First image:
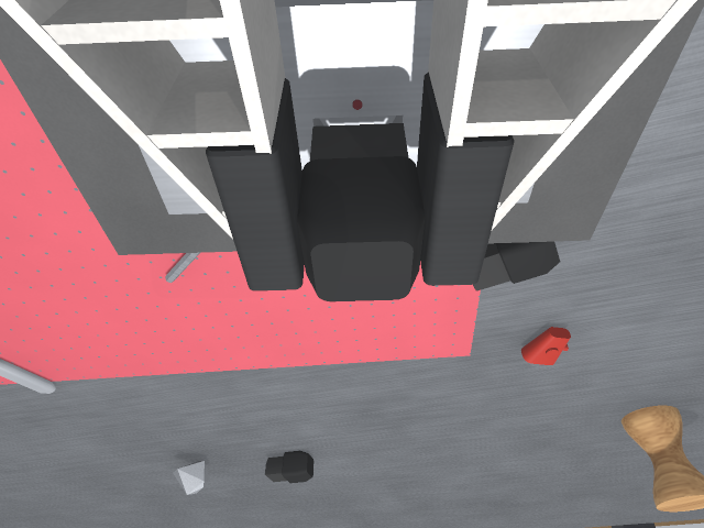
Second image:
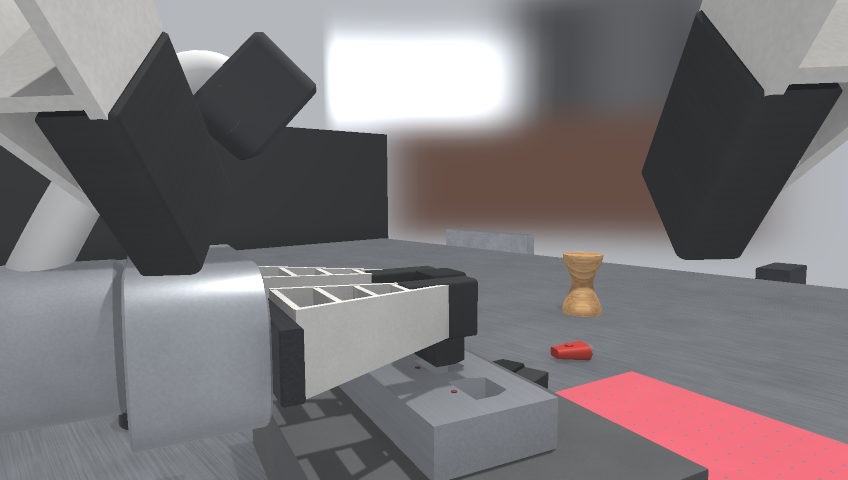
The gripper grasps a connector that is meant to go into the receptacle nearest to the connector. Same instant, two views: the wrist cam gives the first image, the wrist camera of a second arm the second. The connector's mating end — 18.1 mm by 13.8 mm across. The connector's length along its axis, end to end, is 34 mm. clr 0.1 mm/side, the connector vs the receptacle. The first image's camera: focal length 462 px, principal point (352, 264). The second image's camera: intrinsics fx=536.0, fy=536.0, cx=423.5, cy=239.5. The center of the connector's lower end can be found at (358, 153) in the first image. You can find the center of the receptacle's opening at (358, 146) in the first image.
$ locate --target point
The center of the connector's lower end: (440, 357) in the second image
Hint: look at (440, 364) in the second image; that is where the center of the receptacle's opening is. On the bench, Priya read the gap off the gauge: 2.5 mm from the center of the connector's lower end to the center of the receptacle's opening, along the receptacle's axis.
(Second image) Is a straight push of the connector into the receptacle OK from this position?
Yes. It's lined up and straight, so push it straight in.
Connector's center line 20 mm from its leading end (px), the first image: (360, 216)
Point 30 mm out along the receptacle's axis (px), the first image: (361, 246)
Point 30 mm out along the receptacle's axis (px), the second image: (440, 287)
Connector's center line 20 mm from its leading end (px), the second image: (440, 307)
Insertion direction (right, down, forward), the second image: [0.01, 1.00, 0.10]
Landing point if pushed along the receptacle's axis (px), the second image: (440, 364)
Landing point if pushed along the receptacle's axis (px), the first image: (358, 146)
